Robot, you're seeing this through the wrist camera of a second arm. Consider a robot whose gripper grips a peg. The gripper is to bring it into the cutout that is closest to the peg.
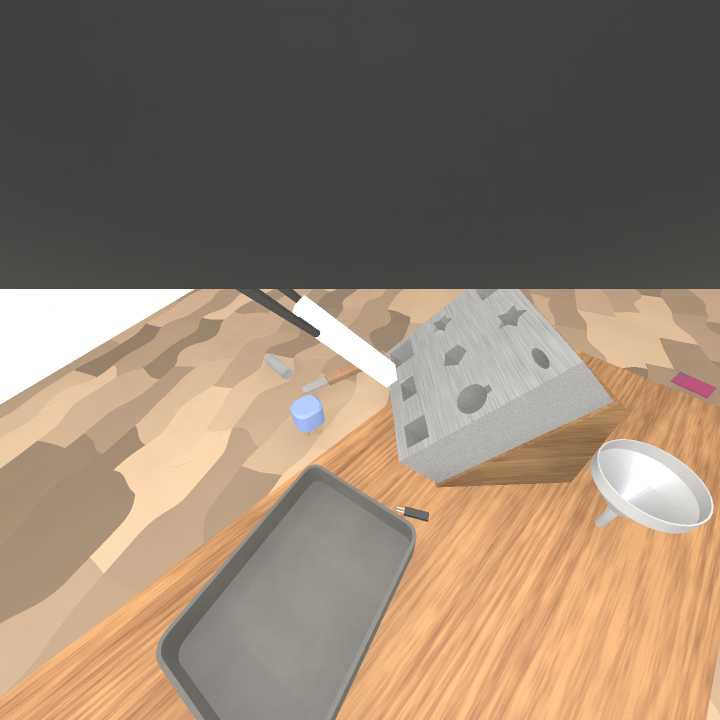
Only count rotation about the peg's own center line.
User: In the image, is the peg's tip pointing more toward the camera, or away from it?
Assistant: Away
